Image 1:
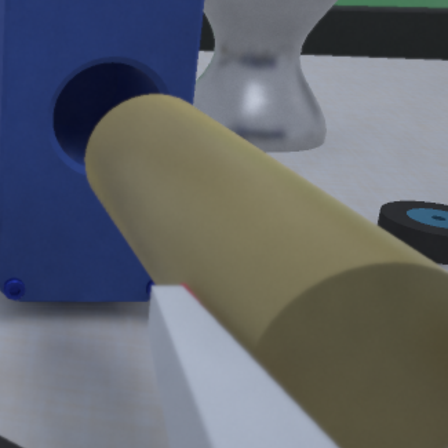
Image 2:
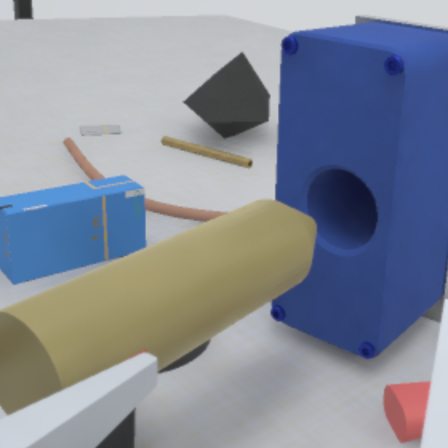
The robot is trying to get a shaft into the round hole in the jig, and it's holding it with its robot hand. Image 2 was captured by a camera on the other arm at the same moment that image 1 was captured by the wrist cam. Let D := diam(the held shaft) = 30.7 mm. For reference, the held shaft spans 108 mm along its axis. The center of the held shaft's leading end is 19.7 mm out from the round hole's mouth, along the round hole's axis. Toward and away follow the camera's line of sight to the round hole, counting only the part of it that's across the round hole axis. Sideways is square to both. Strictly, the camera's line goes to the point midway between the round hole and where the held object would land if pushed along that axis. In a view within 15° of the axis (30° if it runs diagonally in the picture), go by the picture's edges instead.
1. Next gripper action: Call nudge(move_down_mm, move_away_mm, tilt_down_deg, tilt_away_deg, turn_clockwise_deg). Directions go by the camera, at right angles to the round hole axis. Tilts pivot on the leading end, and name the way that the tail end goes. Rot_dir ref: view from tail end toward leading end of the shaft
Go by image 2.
nudge(0.2, 0.1, 0, 0, 0)
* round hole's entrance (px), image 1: (109, 119)
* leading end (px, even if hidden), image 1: (128, 136)
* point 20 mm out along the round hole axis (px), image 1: (129, 138)
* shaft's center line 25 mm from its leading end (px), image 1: (158, 166)
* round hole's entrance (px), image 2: (338, 211)
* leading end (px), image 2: (307, 226)
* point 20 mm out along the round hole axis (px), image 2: (306, 227)
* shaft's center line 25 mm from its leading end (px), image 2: (261, 250)
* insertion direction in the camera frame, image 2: [0.52, -0.24, 0.82]
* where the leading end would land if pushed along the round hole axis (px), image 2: (338, 210)
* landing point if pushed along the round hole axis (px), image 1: (110, 118)
